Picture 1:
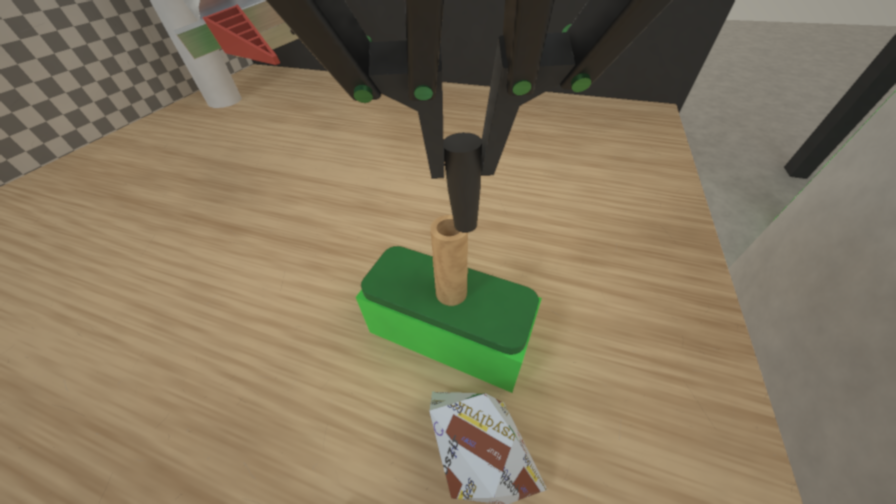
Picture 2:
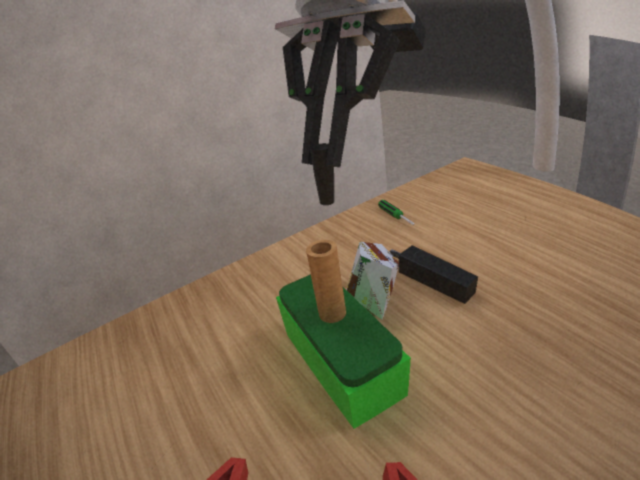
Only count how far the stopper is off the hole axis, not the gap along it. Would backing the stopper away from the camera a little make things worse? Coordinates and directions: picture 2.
Yes
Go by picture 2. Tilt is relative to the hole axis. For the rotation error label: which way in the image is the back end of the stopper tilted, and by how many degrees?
Right, 2.1°
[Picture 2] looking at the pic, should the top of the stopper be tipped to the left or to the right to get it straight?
left
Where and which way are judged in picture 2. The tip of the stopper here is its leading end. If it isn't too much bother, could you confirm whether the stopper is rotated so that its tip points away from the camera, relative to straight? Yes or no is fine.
Yes
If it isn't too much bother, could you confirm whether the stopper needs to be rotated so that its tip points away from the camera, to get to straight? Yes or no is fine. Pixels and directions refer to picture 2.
No
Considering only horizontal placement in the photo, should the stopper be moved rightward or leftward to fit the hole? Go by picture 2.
It should be moved leftward.
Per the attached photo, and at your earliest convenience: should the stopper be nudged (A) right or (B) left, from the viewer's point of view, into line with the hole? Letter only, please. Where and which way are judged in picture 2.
B
